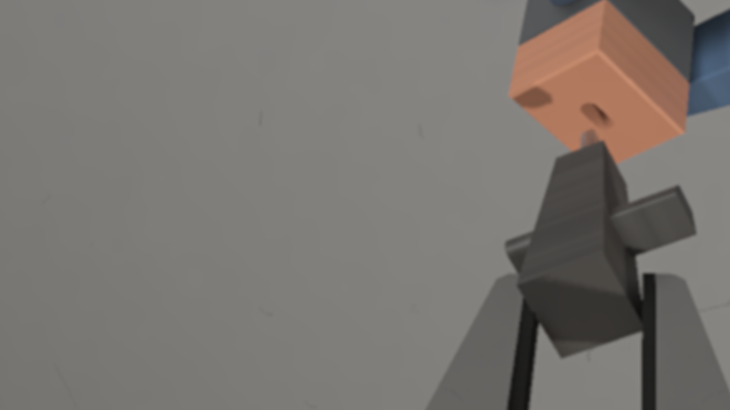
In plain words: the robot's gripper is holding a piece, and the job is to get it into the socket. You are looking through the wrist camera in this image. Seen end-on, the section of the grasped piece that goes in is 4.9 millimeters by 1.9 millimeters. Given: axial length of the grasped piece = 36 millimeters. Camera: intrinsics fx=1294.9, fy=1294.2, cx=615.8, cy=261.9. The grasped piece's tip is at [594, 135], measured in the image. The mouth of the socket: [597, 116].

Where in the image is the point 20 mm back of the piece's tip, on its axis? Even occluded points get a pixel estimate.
[587, 222]
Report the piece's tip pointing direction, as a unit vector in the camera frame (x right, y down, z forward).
[0.02, -0.58, 0.81]
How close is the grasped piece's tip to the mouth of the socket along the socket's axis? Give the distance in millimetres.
7.7 mm
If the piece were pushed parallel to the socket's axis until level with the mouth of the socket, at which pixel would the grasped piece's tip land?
[600, 91]
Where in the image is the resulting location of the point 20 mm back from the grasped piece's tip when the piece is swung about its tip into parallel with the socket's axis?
[576, 260]
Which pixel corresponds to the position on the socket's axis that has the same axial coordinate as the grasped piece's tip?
[590, 159]
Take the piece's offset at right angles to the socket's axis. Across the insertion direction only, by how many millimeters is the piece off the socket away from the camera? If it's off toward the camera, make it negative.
-4.8 mm
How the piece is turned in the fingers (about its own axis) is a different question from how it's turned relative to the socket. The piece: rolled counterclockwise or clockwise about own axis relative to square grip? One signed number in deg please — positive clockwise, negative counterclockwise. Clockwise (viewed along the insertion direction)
-23.6
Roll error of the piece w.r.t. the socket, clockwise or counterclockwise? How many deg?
13.4° clockwise
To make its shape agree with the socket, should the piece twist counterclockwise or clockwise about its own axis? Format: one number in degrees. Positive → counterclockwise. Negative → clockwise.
13.4
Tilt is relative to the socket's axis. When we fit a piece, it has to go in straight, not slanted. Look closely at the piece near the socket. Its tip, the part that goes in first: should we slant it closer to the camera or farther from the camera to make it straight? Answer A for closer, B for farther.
A
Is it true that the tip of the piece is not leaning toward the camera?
Yes
